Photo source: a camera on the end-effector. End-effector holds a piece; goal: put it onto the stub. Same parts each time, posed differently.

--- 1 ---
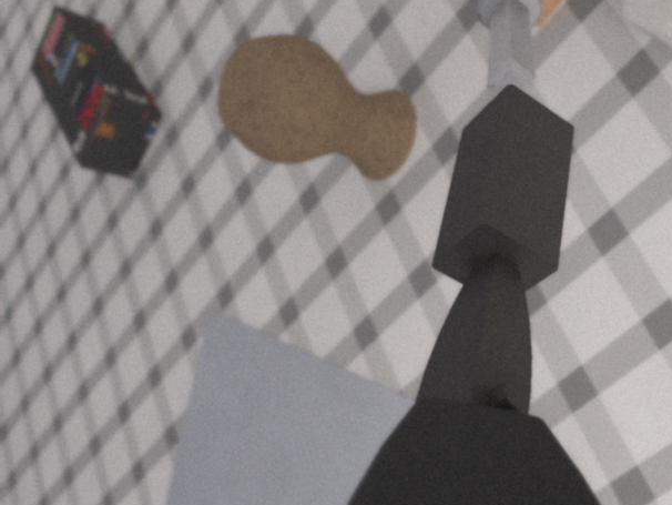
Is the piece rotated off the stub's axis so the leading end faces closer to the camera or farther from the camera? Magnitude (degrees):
Closer, 23°

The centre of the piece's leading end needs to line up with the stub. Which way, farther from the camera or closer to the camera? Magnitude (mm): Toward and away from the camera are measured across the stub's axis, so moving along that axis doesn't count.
Farther, 3.7 mm

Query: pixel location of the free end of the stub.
[511, 84]

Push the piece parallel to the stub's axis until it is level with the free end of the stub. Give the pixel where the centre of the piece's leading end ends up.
[515, 63]

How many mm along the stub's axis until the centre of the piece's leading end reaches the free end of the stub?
32.8 mm

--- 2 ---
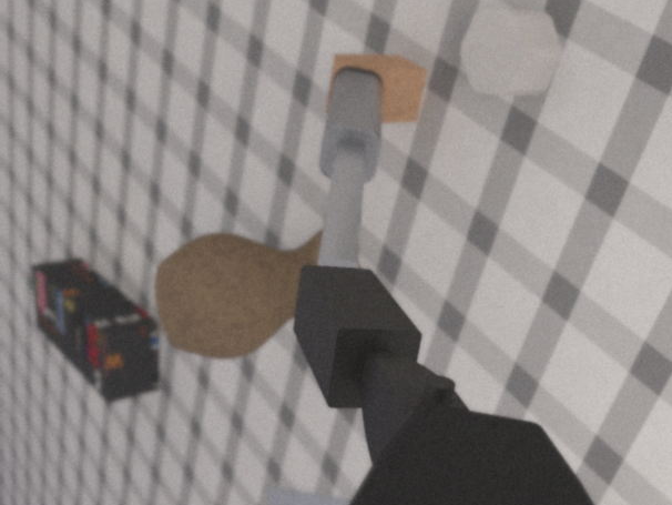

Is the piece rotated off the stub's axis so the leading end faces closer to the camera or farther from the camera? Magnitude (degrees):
Farther, 9°

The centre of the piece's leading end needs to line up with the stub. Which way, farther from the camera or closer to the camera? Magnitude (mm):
0.0 mm

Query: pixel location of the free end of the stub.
[335, 280]

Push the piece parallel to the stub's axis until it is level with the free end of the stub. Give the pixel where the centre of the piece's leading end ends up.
[335, 280]

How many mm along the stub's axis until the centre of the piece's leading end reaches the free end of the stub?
6.7 mm

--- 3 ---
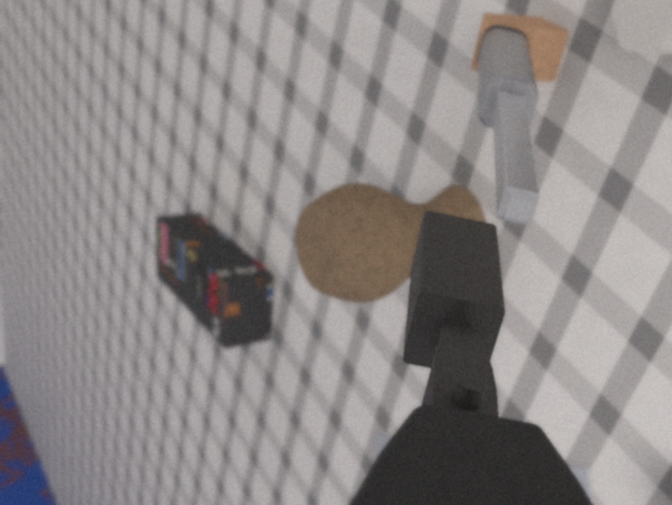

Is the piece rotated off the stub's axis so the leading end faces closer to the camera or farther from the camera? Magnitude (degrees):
0°

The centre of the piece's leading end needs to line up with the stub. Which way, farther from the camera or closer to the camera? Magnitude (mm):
Farther, 2.7 mm

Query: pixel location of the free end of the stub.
[518, 209]

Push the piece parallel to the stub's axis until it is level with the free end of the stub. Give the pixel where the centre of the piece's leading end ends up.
[456, 197]

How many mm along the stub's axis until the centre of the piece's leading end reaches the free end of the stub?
19.8 mm

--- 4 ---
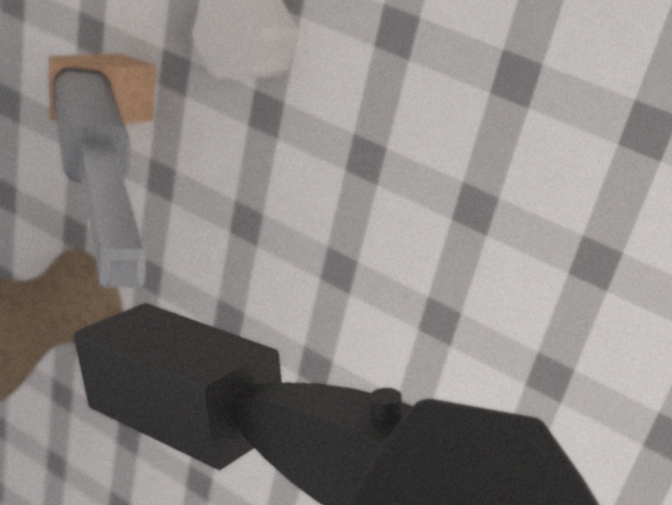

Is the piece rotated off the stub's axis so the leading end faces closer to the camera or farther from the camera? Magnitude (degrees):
Farther, 4°

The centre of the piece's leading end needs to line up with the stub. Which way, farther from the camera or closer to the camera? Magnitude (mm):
Closer, 1.4 mm

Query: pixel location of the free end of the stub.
[123, 271]

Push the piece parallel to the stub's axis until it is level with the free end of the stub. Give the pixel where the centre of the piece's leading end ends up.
[105, 283]

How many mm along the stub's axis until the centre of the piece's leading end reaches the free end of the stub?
22.0 mm

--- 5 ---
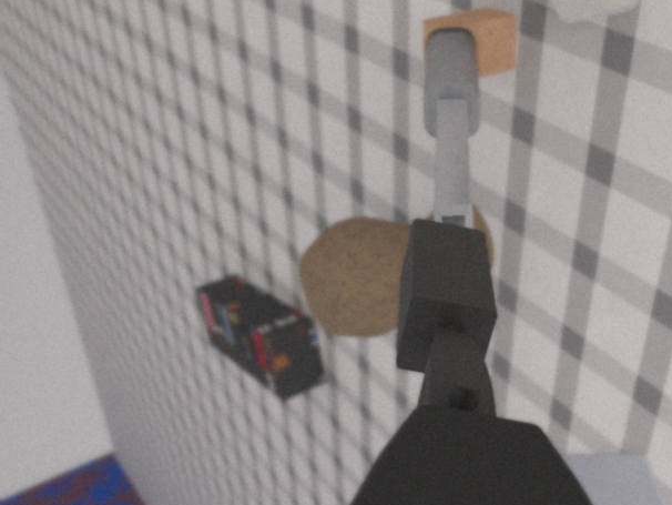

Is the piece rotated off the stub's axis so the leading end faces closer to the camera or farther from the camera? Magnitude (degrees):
Farther, 1°

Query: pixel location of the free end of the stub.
[453, 226]

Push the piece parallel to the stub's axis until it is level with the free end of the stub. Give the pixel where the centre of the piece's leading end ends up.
[442, 226]

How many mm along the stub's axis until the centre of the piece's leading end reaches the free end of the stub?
10.5 mm

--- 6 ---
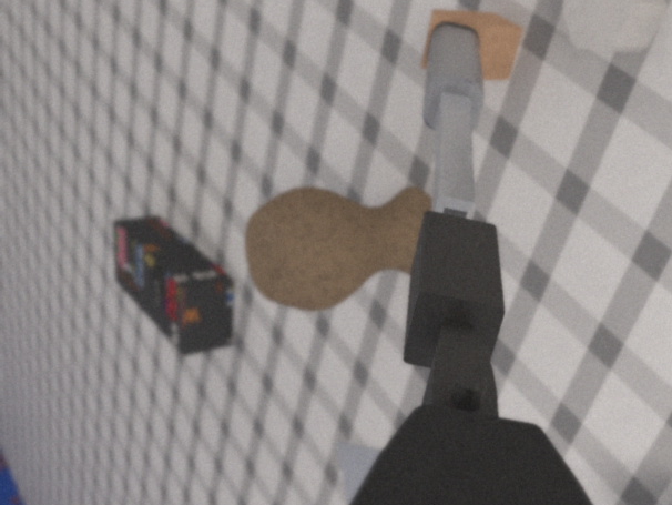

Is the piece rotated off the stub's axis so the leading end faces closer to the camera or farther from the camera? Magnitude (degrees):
0°

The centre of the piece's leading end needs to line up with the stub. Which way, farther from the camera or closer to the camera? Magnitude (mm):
0.0 mm

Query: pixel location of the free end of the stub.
[453, 220]

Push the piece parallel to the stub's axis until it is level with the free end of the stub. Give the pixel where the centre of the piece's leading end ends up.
[453, 220]

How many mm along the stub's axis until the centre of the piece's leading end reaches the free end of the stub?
10.3 mm

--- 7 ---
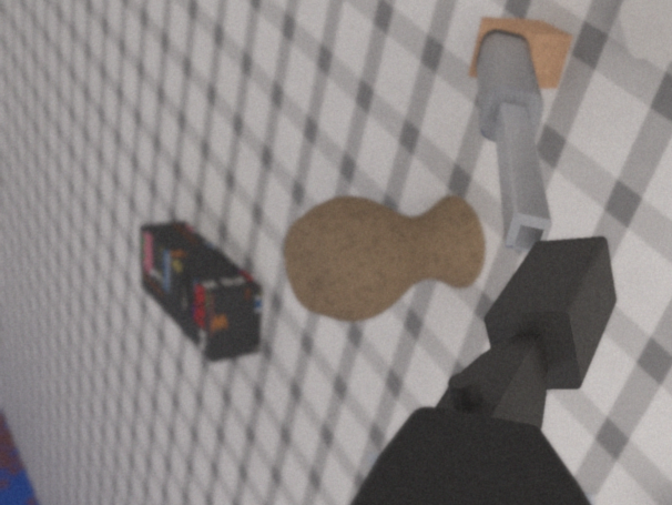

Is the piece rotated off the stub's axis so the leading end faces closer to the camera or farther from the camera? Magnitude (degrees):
Farther, 7°

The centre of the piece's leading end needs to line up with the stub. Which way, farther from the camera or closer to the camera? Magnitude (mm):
Closer, 3.2 mm

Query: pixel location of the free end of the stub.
[528, 237]

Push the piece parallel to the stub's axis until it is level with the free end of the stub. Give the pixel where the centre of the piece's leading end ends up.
[570, 247]

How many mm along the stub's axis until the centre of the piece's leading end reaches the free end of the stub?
8.1 mm
